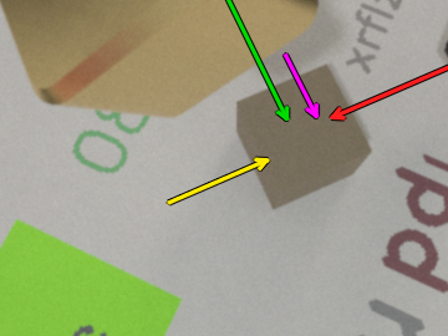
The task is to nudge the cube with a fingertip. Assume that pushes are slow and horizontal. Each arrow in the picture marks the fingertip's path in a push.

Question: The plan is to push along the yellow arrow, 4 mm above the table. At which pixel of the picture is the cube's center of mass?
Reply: [298, 140]

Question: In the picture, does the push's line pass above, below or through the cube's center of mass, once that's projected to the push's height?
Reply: Through it

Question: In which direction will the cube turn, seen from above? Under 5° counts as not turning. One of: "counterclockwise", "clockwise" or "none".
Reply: none
